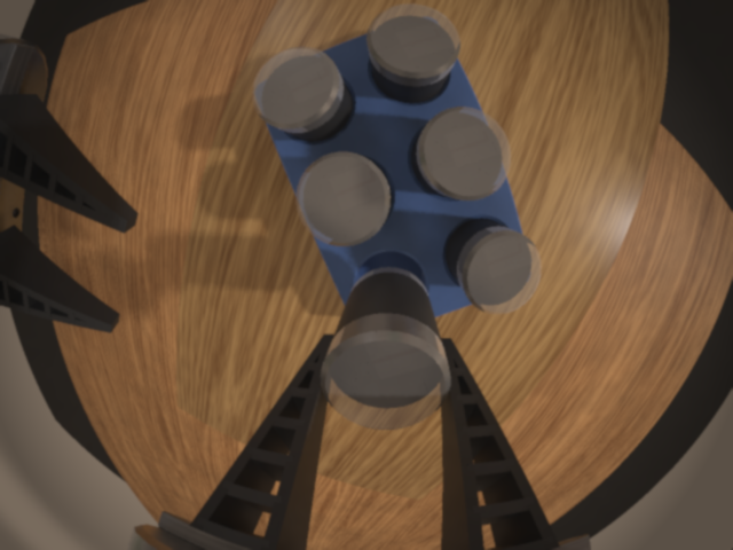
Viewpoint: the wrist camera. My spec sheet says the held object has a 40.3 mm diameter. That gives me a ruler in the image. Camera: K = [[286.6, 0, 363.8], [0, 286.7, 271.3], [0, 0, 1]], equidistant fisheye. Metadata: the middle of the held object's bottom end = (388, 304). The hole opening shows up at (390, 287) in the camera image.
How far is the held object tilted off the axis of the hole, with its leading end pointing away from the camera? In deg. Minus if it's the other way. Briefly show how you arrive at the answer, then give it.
If it were straight, the held object would be seen about 24° from end-on
It's seen about 24° from end-on
Its rear end leans 24 - 24 = 0°
Final answer: 0

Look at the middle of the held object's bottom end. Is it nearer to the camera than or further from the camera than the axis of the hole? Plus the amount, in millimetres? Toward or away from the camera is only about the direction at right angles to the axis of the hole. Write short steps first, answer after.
Leading end at (388, 304), hole at (390, 287)
Gap along the axis ≈ 24.3 mm
Pushed straight in, it lands at (389, 287)
Its miss has a component of 0.4 px further from the camera
Scale that way ≈ 1.62 px/mm
Offset = 0.4 / 1.62 = 0.2 mm
Final answer: 0.2 mm further
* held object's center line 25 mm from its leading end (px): (387, 328)
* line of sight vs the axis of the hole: 21°
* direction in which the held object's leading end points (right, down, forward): [0.10, -0.30, 0.95]
